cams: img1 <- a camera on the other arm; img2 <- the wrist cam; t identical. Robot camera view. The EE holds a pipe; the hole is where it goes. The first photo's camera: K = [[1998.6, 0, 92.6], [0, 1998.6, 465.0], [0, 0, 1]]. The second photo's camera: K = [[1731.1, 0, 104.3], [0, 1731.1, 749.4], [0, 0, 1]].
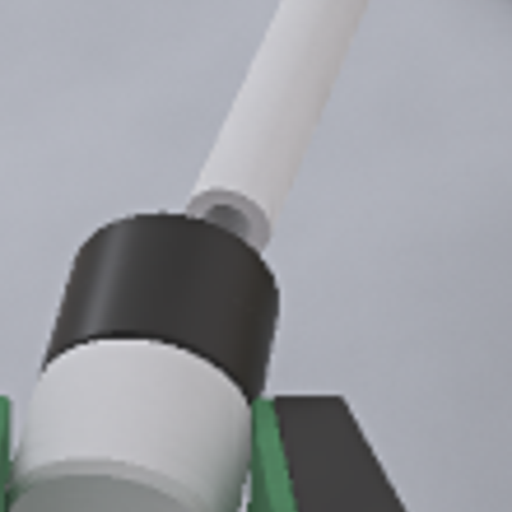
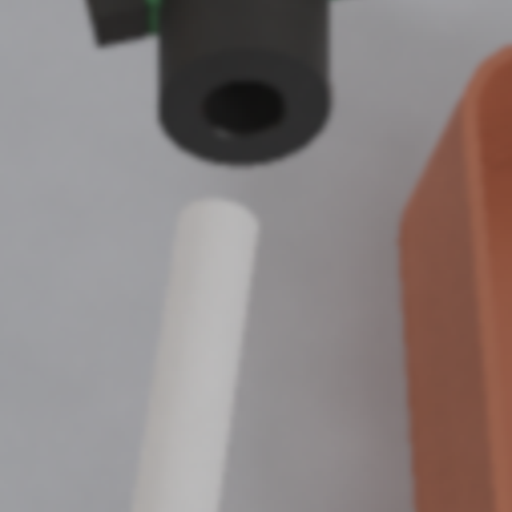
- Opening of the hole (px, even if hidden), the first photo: (174, 293)
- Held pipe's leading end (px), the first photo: (226, 224)
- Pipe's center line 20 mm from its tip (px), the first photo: (288, 84)
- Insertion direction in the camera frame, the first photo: [-0.20, 0.74, -0.64]
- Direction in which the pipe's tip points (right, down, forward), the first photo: [-0.32, 0.70, -0.63]
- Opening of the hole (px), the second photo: (243, 110)
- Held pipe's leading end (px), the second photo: (218, 224)
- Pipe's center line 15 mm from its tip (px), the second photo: (197, 362)
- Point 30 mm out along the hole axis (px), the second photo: (244, 383)
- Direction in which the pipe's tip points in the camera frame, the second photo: [0.15, -0.94, 0.30]
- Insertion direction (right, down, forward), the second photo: [0.03, -0.94, 0.33]
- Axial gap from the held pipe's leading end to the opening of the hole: 11.2 mm
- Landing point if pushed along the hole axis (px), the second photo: (218, 127)
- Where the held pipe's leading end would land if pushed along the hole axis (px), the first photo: (205, 317)

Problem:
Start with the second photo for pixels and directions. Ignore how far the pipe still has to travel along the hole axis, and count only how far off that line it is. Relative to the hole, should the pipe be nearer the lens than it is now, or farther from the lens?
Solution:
Nearer

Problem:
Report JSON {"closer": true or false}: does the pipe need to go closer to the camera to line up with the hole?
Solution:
{"closer": true}

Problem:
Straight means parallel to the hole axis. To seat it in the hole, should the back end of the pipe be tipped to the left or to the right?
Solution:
right
